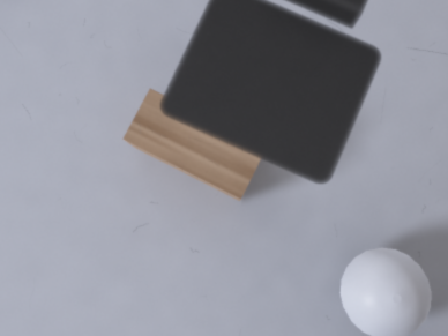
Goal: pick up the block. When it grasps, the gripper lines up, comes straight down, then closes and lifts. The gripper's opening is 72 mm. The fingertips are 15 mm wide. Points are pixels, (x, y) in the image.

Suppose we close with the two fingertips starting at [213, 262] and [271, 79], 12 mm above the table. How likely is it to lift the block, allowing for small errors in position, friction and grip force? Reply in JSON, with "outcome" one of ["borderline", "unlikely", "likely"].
{"outcome": "likely"}
